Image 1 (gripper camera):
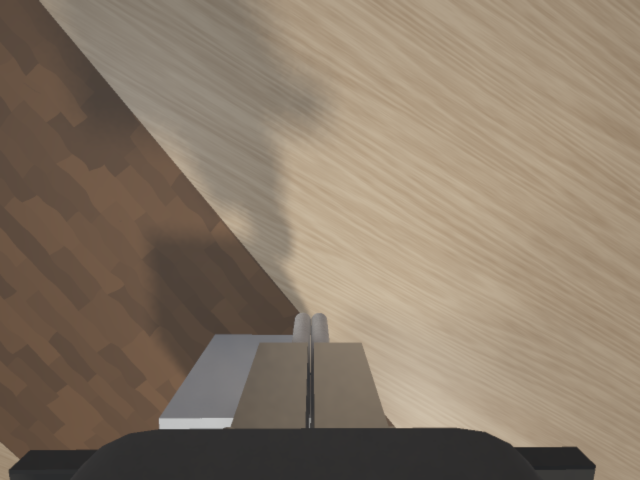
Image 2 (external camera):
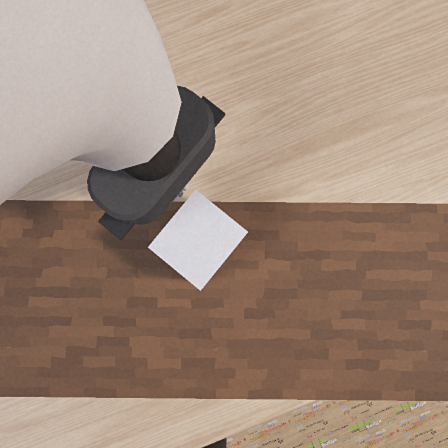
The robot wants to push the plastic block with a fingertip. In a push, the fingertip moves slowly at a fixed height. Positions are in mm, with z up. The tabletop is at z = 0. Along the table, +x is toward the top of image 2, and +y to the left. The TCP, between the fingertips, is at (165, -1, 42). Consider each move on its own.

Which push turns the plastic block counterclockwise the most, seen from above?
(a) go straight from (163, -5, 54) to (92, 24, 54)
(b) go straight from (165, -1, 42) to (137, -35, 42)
(a)

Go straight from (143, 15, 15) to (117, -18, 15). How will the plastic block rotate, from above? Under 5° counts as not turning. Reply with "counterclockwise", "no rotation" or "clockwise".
no rotation

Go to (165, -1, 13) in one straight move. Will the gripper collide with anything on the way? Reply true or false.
false
